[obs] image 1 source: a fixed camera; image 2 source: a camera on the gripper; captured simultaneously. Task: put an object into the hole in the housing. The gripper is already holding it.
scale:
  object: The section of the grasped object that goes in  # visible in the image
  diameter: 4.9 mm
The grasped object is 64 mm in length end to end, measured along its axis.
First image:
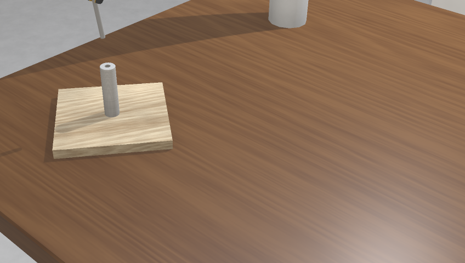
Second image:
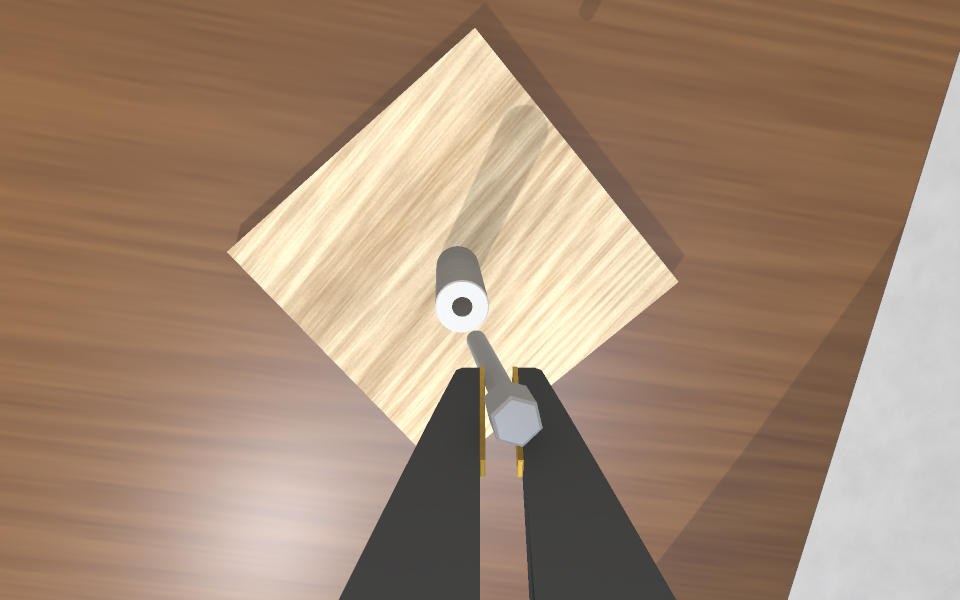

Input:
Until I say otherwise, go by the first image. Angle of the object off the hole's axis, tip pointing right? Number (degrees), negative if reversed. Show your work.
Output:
Tip at (102, 37)
30 mm back along its center line: (96, 9)
If it were straight, that would be at (99, 8)
The difference has a component of 3.3 px left
At about 1.07 px/mm, that's 3.3 / 1.07 = 3.1 mm
Its tail end leans asin(3.1 / 30) = 6° that way, so its tip points right
Final answer: +6
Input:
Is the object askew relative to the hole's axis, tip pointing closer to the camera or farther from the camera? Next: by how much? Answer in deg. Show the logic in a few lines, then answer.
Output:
If it were straight, the object would be seen about 64° from end-on
It's seen about 63° from end-on
Its tail end leans 64 - 63 = 1° closer to the camera, so its tip points farther from the camera
Final answer: Farther, 1°
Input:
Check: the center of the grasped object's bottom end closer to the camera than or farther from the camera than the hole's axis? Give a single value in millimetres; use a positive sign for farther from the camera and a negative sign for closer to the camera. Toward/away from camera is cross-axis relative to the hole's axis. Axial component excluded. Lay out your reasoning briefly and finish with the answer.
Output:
The first image: tip at (102, 37), hole at (107, 66)
The second image: tip at (476, 340), hole at (462, 306)
Let g be the gap along the axis, d the offset away from the first image's camera, and s the offset to the right in the first image
s ≈ -1.6 mm
In the first image it looks 28.0 mm out along the axis: 0.88 g + 0.47 d = 28.0
In the second image it looks 8.5 mm out along the axis: 0.26 g + 0.78 d + 0.57 s = 8.5
Solving: g = 30.9 mm, d = 1.8 mm
Final answer: +1.8
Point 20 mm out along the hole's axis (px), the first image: (105, 48)
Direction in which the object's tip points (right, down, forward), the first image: [0.06, 0.79, 0.61]
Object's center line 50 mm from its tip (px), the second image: (505, 397)
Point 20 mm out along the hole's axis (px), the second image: (464, 326)
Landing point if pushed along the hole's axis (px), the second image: (471, 308)
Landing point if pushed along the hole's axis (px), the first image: (105, 65)
